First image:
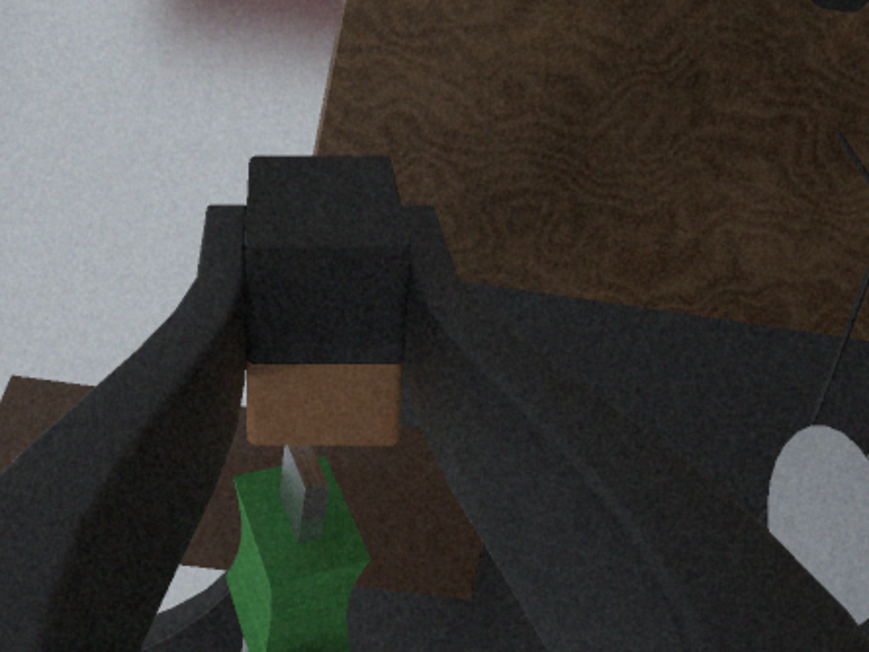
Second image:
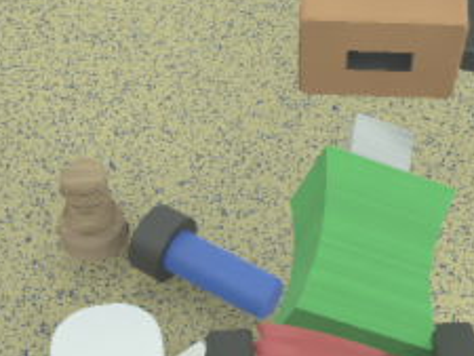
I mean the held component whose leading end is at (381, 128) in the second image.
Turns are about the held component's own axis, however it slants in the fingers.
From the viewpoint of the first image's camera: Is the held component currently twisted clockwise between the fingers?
no
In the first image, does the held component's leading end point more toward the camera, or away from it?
toward
